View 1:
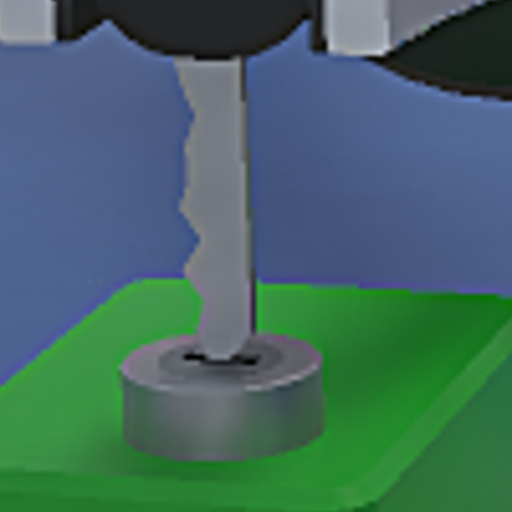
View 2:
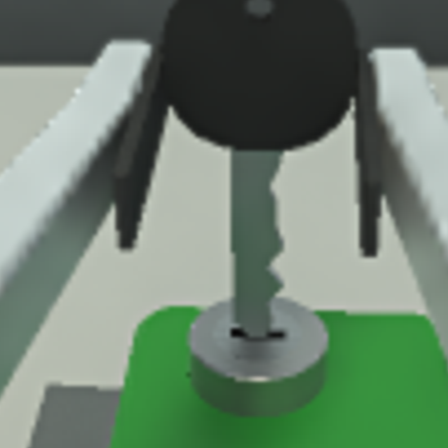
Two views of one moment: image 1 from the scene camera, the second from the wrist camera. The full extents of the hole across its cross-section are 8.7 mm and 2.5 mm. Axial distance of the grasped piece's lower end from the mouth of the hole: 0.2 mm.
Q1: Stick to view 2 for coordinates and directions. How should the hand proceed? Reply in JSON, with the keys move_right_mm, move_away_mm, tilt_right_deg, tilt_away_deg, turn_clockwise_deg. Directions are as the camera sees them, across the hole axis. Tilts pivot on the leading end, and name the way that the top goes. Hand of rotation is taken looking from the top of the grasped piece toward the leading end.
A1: {"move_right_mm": -0.1, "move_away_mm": 0.2, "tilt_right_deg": 0, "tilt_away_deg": 0, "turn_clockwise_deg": 0}
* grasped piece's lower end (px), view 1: (221, 357)
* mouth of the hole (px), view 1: (221, 359)
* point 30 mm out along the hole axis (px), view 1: (209, 93)
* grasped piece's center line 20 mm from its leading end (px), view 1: (213, 180)
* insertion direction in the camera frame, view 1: [0.04, 0.99, 0.10]
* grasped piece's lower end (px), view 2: (258, 333)
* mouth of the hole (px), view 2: (258, 334)
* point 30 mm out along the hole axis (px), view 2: (258, 170)
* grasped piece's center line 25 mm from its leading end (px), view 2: (259, 199)
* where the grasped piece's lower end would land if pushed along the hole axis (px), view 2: (258, 334)
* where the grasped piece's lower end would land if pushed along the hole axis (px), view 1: (221, 358)
